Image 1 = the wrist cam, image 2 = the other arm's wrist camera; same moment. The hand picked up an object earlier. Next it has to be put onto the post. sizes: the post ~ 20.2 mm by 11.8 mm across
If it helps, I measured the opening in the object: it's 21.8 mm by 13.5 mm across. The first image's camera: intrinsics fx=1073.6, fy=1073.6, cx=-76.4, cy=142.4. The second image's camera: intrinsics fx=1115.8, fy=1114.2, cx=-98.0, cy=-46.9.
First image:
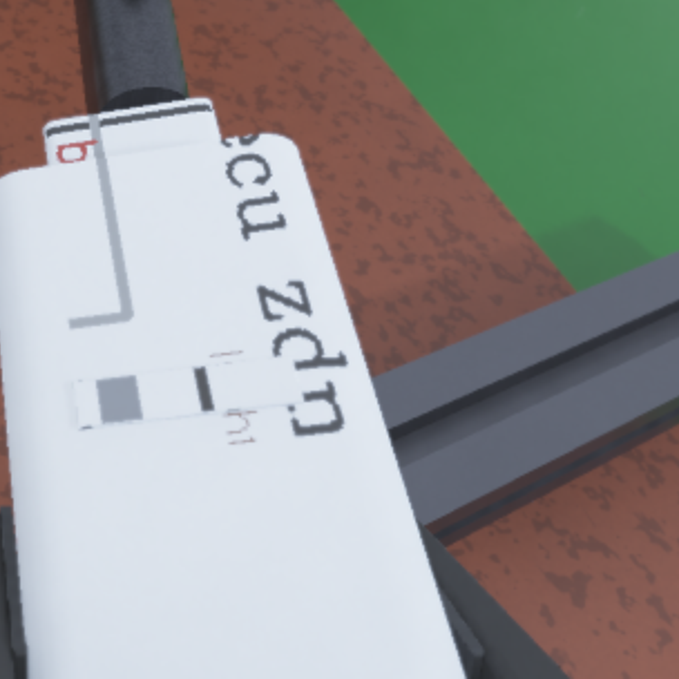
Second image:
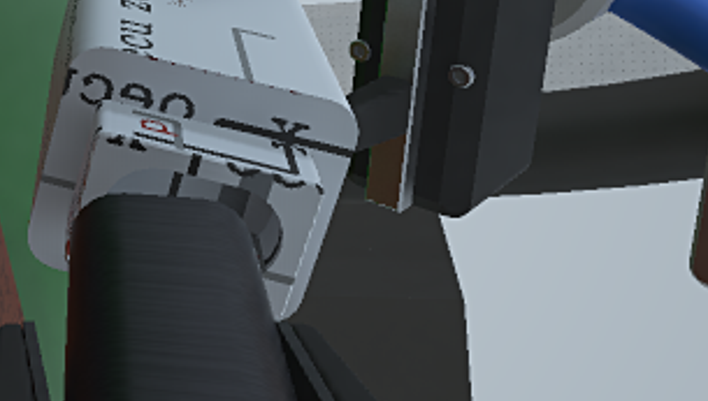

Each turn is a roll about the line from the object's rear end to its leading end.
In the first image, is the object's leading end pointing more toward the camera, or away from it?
Away
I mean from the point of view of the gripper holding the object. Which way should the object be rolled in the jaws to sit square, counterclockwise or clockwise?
Clockwise
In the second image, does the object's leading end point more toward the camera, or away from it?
Toward
